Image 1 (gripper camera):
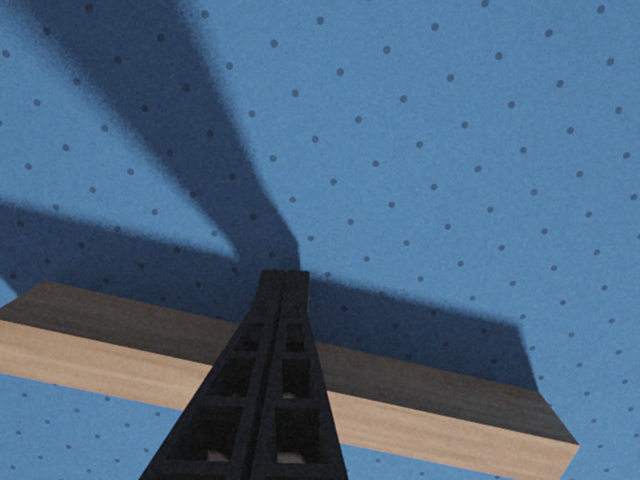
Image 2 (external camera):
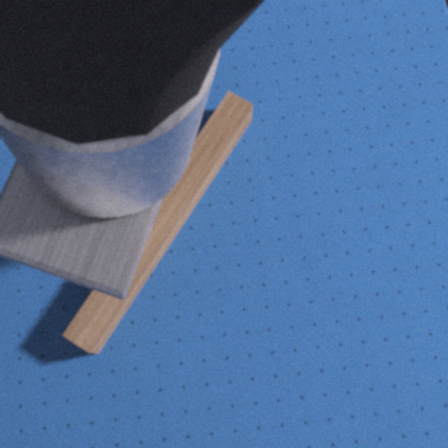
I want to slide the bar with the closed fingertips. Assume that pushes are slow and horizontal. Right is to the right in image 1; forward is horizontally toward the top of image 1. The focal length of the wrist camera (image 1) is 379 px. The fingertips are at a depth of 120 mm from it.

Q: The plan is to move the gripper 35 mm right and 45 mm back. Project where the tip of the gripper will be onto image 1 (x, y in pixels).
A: (388, 403)

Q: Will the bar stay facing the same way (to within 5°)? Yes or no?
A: No
